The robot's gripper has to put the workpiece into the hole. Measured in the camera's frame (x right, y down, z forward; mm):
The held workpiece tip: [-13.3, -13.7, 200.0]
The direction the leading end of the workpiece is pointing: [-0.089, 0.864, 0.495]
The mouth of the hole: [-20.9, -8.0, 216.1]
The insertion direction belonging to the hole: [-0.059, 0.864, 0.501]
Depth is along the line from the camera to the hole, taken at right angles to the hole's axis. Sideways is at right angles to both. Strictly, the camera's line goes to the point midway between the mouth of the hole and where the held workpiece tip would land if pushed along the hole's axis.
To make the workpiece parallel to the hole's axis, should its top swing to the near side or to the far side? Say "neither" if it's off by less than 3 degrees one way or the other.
neither

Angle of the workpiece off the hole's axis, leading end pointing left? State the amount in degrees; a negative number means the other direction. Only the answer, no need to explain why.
2

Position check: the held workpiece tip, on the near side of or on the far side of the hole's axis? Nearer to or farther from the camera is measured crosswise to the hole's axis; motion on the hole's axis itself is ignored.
Near side

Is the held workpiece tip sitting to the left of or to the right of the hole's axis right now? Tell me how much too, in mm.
Right, 6 mm
